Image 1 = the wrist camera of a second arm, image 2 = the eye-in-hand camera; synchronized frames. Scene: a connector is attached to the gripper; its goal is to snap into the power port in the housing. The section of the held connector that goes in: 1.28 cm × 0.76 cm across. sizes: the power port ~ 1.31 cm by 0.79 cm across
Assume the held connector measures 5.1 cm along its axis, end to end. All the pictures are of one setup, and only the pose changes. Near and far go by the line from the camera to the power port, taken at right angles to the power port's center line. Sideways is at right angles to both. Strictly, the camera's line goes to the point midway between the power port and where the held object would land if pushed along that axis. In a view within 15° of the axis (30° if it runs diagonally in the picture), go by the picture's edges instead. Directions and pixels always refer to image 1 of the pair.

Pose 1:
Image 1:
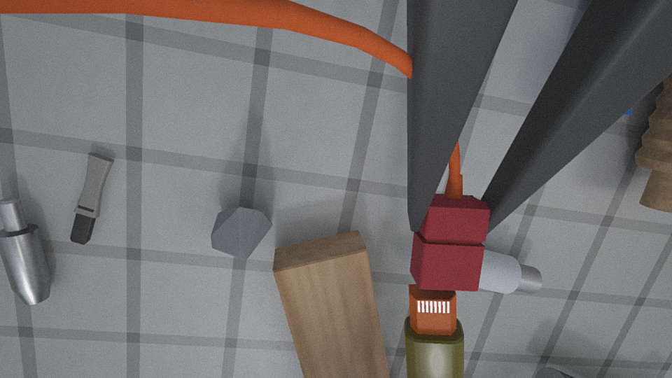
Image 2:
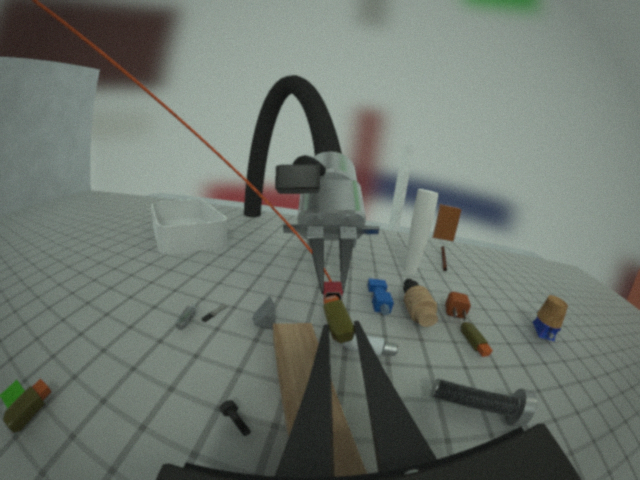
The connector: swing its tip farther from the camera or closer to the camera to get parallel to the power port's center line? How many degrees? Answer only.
Farther, 7 deg
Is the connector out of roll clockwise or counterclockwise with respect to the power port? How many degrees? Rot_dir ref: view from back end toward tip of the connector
Counterclockwise, 12 deg
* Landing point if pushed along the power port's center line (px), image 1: (433, 279)
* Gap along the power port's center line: 4 mm

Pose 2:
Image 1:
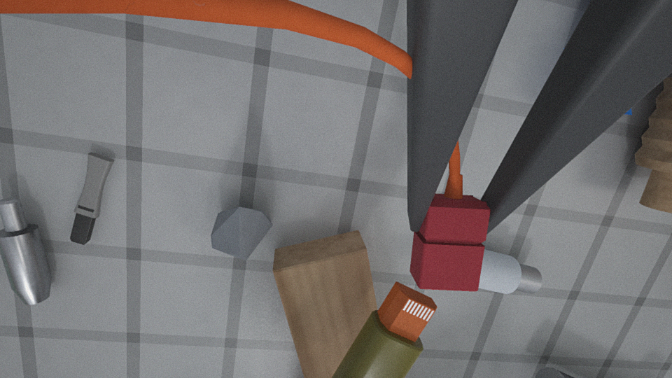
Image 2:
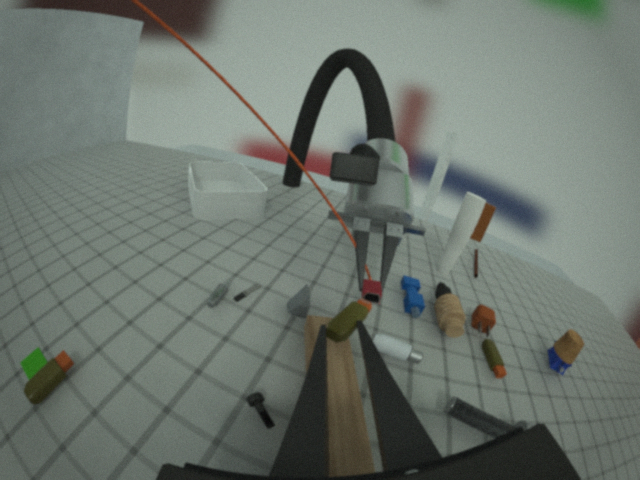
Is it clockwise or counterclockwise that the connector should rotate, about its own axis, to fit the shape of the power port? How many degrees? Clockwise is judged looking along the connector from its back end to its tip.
Counterclockwise, 4 deg
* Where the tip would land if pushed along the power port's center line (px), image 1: (420, 276)
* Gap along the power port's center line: 6 mm

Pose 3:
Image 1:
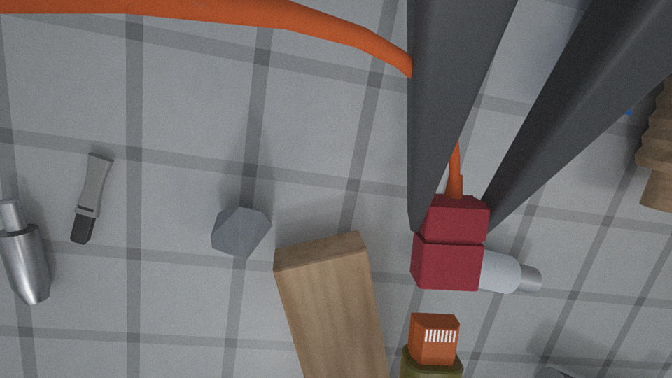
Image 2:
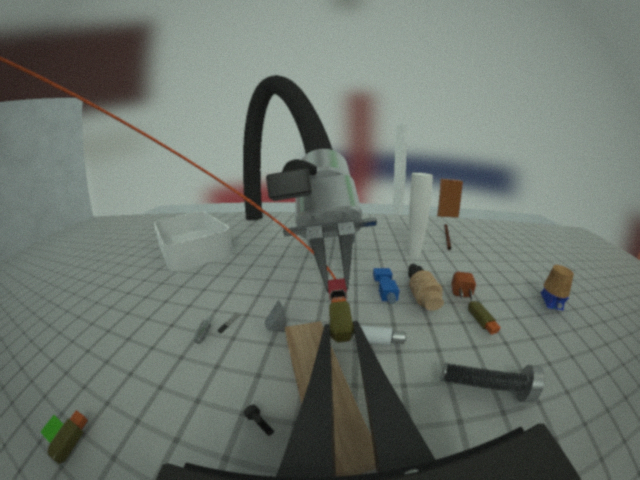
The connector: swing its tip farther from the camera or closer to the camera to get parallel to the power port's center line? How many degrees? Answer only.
0 deg
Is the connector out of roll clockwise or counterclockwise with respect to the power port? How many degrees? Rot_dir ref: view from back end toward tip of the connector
0 deg
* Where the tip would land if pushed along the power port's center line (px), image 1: (442, 281)
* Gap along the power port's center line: 12 mm

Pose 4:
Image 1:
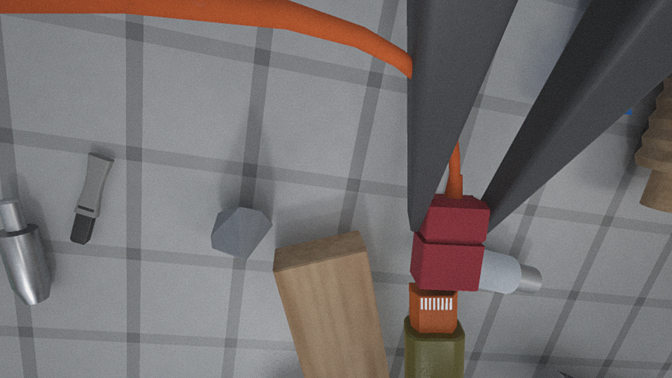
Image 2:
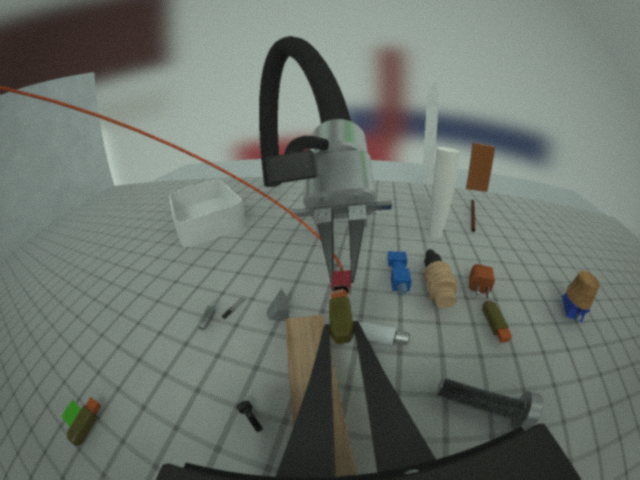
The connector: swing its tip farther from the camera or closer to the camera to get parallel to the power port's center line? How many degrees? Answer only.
Farther, 4 deg
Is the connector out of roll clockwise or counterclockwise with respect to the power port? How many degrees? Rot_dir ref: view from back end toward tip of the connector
Counterclockwise, 6 deg
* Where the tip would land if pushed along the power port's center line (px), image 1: (434, 279)
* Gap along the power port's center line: 3 mm
